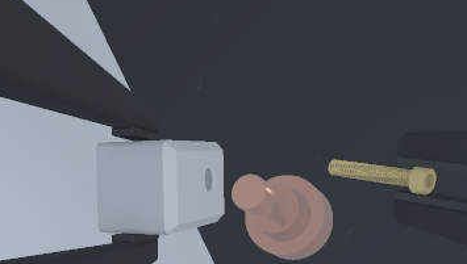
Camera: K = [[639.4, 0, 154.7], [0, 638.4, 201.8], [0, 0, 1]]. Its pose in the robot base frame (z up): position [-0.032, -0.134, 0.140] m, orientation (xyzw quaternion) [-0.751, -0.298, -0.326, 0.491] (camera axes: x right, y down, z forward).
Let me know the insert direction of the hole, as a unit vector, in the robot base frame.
[-0.47, 0.30, -0.83]
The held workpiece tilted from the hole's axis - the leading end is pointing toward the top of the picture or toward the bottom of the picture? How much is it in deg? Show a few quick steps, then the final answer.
Leading end at (332, 167)
20 mm back along its center line: (406, 177)
If it were straight, that would be at (419, 165)
The difference has a component of 11.8 px toward the bottom of the picture
At about 4.35 px/mm, that's 11.8 / 4.35 = 2.7 mm
Its rear end leans asin(2.7 / 20) = 8° that way, so its leading end points toward the top of the picture
=> 8° up
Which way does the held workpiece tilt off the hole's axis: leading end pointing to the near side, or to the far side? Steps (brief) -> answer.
If it were straight, the held workpiece would be seen about 79° from end-on
It's seen about 54° from end-on
Its rear end leans 79 - 54 = 25° to the near side, so its leading end points to the far side
=> Far side
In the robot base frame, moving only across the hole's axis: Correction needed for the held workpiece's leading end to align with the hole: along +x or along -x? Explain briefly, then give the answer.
Move toward the bottom of the picture ≈ 2.8 mm, along [0.78, -0.30, -0.55]
Move to the far side ≈ -18.2 mm, along [0.41, 0.90, 0.10]
x: 2.8 × 0.78 + -18.2 × 0.41 = -5.3 mm
=> -x
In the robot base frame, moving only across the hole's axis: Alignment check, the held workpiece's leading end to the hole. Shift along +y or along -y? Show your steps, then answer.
Move toward the bottom of the picture ≈ 2.8 mm, along [0.78, -0.30, -0.55]
Move to the far side ≈ -18.2 mm, along [0.41, 0.90, 0.10]
y: 2.8 × -0.3 + -18.2 × 0.9 = -17.2 mm
=> -y
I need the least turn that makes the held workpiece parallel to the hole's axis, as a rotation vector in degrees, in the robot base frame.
[-23, 0, 13]
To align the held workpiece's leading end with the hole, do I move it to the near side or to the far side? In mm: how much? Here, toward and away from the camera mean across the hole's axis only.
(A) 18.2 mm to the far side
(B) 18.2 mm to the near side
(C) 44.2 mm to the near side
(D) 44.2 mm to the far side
B
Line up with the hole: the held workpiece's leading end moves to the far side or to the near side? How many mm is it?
18.2 mm to the near side
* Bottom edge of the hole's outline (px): (210, 191)
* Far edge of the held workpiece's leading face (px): (337, 167)
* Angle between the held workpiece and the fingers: 0°
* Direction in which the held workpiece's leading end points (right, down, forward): [-0.61, -0.16, 0.78]
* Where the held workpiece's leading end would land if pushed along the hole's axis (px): (235, 168)
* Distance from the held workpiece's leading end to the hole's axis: 18.5 mm
